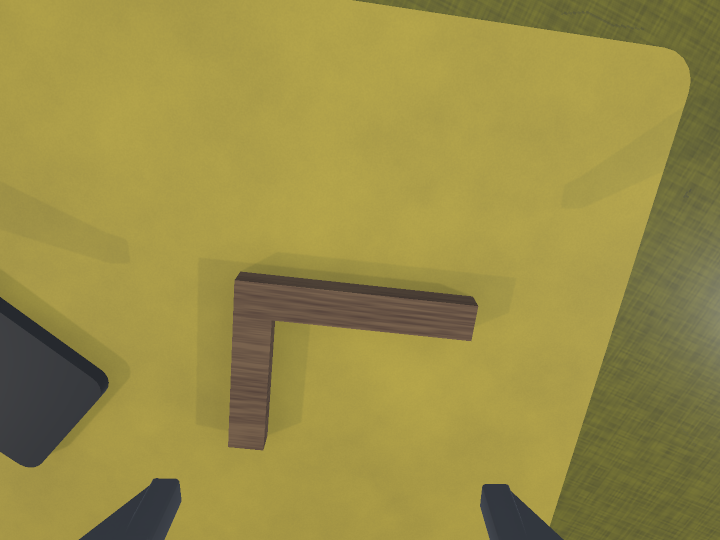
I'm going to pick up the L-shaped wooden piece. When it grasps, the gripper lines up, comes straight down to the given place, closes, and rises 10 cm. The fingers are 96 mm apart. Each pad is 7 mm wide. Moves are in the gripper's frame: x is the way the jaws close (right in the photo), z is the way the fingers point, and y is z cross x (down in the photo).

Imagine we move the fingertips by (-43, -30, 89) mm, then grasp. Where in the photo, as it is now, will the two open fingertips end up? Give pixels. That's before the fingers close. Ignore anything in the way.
(144, 296) and (351, 300)

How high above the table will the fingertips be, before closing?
4 mm

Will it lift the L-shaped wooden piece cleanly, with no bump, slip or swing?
No
